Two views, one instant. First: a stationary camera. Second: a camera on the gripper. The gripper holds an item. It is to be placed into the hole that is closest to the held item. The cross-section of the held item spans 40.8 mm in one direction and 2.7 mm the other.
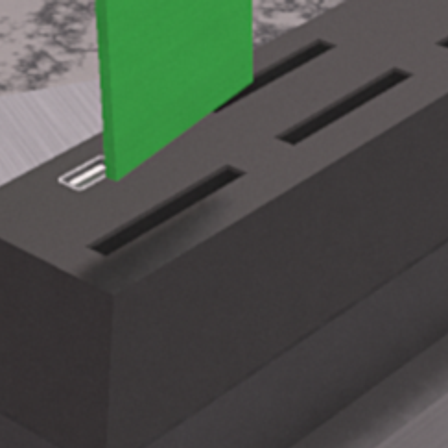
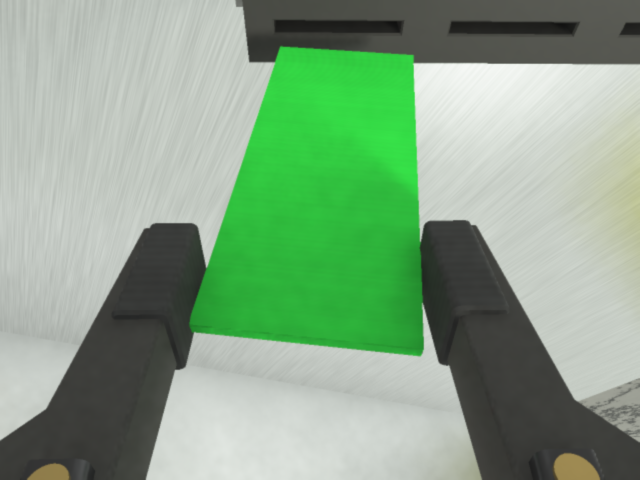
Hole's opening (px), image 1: (168, 208)
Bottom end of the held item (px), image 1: (180, 128)
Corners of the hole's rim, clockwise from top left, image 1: (89, 246), (227, 166), (243, 173), (105, 254)
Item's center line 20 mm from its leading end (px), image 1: (178, 37)
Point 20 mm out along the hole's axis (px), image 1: (174, 117)
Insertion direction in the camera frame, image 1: [0.03, 0.77, 0.64]
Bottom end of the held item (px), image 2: (346, 54)
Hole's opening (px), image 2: (337, 27)
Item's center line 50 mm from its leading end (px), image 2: (330, 161)
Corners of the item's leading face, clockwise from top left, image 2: (280, 46), (413, 54), (411, 63), (280, 54)
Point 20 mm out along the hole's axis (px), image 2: (340, 59)
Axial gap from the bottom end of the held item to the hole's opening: 17 mm
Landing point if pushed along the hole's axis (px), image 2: (343, 28)
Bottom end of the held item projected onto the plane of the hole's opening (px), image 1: (175, 205)

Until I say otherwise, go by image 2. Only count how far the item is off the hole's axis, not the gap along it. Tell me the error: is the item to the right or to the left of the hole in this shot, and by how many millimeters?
To the right, 2 millimeters

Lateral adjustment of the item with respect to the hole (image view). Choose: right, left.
Left

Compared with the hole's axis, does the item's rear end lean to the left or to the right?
Left

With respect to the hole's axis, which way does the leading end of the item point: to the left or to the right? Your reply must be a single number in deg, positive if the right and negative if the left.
7.2

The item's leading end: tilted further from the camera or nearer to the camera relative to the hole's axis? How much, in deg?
Further, 1.4°
